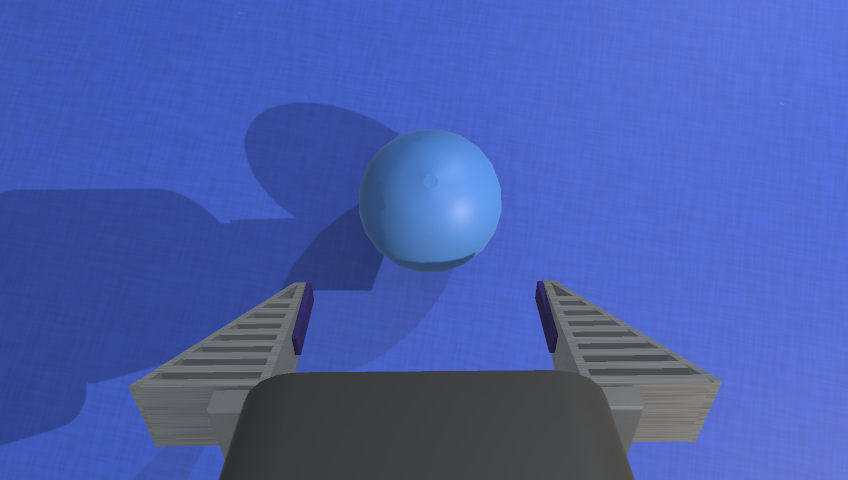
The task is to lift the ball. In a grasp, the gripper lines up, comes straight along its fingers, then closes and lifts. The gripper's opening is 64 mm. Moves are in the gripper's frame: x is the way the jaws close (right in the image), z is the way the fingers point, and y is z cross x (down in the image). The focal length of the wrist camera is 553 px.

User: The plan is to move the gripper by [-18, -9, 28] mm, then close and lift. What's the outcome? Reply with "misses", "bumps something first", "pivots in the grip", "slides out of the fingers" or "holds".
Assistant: bumps something first

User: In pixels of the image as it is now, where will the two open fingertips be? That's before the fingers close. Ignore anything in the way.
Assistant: [268, 213] and [469, 211]

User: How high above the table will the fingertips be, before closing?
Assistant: 27 mm

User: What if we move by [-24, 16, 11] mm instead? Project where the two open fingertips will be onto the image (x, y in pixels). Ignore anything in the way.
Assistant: [250, 306] and [450, 304]

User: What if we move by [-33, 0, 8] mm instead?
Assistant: [206, 275] and [421, 273]
